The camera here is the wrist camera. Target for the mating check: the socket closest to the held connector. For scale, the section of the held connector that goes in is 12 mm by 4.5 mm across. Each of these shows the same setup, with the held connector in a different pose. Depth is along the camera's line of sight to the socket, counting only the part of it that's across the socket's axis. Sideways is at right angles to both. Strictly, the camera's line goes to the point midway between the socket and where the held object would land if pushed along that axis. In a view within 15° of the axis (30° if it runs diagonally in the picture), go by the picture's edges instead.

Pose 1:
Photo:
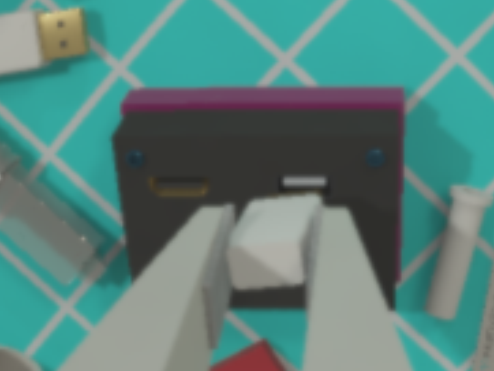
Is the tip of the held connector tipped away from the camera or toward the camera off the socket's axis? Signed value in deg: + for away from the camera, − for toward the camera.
+10
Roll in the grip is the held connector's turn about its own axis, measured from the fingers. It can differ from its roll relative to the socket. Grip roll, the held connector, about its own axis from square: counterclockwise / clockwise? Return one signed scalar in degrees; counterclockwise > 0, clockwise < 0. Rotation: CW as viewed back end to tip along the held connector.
+7
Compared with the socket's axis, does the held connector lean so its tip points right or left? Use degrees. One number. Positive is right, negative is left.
+5
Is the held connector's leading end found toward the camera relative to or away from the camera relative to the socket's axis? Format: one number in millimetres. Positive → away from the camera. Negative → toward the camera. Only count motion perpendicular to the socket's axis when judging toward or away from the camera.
-2
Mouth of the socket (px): x=304, y=186
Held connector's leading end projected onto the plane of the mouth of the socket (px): x=299, y=179
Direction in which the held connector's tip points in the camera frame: [0.07, -0.35, 0.94]

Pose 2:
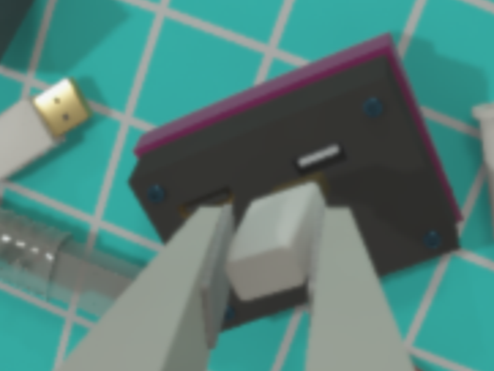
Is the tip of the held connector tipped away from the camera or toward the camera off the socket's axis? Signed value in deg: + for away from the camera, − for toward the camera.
+2
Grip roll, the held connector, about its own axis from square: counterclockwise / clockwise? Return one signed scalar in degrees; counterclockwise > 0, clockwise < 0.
+22
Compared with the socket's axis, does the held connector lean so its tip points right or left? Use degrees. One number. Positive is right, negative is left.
+7
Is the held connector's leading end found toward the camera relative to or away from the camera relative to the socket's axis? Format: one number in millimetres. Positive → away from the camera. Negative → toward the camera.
+2
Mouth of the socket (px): x=320, y=160
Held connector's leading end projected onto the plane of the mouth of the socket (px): x=305, y=165
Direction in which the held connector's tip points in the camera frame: [0.11, -0.46, 0.88]

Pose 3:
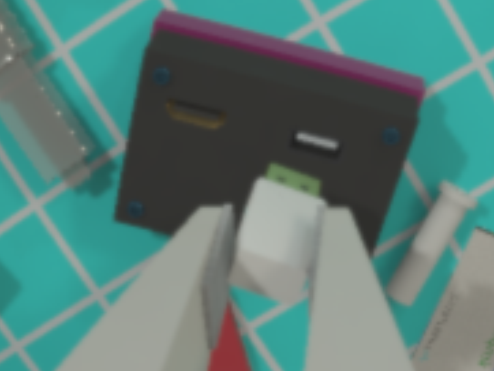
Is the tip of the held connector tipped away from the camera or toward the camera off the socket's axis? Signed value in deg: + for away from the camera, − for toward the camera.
-2
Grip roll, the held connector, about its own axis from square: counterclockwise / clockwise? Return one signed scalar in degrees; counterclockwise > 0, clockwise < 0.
-21
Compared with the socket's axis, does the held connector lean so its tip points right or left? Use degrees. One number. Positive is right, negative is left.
+2
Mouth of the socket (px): x=316, y=145
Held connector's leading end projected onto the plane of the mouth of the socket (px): x=299, y=143
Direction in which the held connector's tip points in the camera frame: [0.05, -0.53, 0.85]

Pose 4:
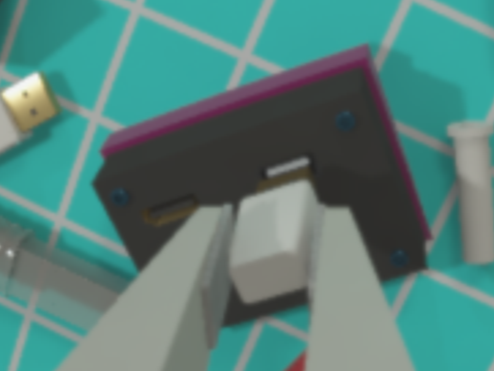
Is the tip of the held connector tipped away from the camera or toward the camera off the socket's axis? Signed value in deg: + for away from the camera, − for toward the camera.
0
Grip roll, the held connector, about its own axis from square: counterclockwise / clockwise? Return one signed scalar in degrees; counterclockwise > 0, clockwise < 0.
+20
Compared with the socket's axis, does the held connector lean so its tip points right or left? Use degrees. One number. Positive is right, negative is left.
0
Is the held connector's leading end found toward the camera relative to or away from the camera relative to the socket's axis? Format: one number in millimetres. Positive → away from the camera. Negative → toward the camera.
0
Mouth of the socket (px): x=288, y=172
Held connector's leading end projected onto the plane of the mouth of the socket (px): x=289, y=172
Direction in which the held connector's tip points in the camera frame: [0.01, -0.51, 0.86]

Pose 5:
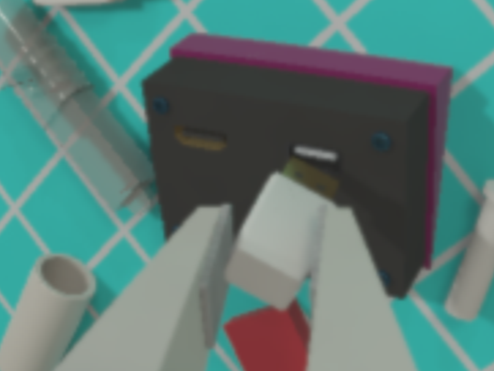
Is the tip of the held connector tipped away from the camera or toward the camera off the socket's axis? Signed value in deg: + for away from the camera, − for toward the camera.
+7
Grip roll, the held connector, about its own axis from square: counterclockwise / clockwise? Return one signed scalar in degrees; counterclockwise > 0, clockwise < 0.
-28
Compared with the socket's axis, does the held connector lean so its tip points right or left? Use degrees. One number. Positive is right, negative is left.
-8
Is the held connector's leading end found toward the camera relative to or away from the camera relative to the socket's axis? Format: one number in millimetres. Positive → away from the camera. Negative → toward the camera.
-2
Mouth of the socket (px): x=314, y=158
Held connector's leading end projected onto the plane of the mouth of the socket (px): x=325, y=160
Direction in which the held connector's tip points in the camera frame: [0.19, -0.56, 0.81]

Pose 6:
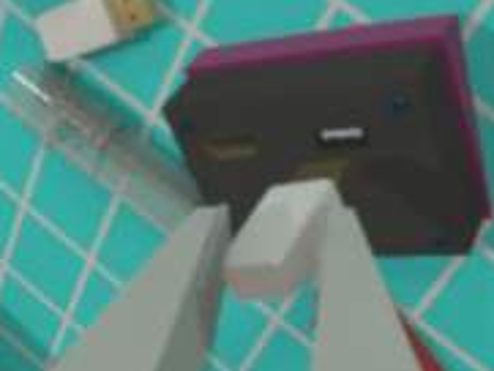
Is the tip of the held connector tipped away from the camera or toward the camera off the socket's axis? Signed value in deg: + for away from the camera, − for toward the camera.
+3
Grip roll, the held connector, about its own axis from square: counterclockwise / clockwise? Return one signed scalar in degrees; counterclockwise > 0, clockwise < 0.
+21
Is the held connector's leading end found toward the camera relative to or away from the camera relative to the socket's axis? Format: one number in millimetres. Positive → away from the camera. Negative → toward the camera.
+1
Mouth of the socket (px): x=341, y=138
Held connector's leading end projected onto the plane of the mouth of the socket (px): x=344, y=144
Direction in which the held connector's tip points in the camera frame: [0.32, -0.61, 0.73]

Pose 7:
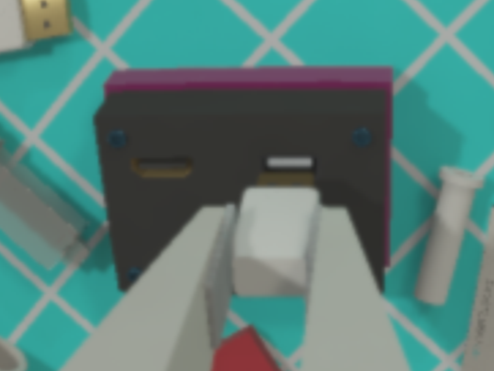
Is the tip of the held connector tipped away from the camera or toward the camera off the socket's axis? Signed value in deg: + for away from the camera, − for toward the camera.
0
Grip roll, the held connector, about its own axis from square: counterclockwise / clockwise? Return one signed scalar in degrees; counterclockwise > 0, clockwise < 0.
0
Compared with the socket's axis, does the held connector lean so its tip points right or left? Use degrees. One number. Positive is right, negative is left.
0
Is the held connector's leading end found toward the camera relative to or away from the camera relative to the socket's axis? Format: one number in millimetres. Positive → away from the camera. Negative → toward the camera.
0
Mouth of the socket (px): x=289, y=166
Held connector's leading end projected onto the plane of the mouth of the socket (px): x=289, y=166
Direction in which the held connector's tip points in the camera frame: [0.00, -0.51, 0.86]
